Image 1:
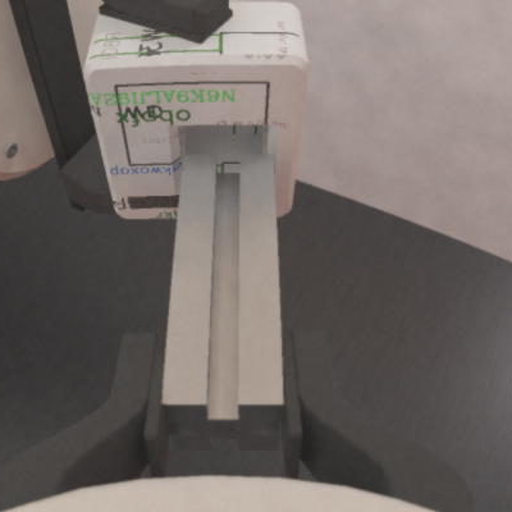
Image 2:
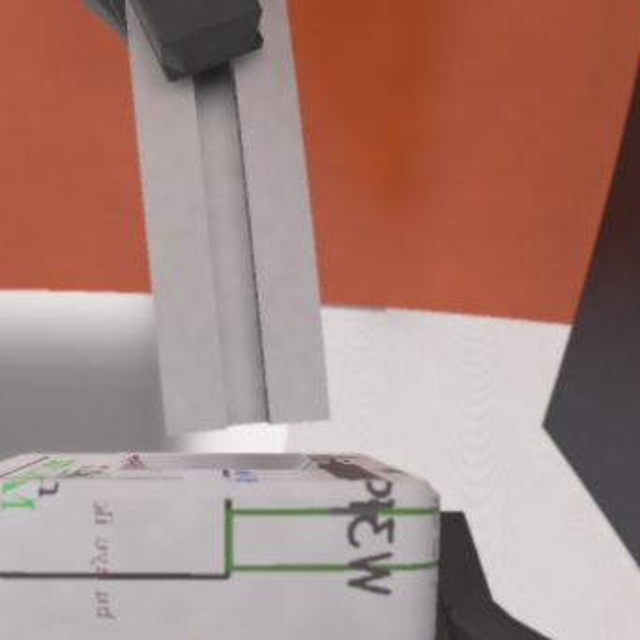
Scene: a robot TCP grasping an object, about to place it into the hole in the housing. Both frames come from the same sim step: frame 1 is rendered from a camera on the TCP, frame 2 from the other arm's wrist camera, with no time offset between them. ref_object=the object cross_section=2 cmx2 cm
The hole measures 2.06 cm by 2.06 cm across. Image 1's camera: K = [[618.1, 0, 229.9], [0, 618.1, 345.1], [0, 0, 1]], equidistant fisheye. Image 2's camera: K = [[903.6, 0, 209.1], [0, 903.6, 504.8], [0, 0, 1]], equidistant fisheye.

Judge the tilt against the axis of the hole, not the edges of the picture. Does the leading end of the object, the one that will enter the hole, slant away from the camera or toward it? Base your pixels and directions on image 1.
away
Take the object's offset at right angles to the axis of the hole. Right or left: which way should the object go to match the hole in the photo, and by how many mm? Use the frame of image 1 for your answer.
Left, 1.2 mm
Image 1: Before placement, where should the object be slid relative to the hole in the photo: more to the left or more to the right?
It should be slid more to the left.
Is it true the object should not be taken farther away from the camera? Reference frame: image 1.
Yes
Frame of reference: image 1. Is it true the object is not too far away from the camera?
No
